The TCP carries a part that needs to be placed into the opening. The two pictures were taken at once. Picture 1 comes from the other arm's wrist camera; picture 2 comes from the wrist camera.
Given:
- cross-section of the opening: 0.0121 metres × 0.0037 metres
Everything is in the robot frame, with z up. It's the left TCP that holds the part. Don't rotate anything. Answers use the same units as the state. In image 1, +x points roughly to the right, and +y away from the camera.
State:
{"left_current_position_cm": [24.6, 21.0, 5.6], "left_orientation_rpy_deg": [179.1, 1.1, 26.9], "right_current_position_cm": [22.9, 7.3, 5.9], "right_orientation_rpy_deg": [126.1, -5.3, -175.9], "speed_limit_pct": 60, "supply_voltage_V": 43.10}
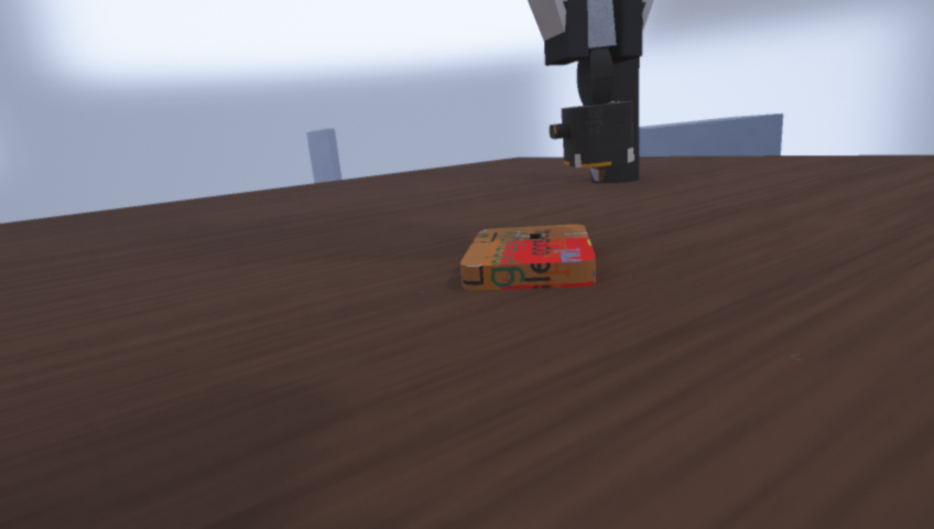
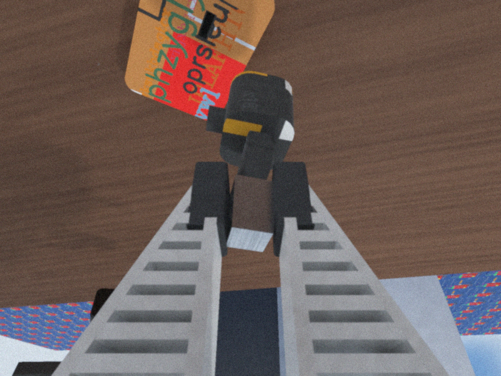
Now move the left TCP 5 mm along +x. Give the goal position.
[25.1, 21.0, 5.6]
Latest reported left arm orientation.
[179.1, 1.1, 26.9]
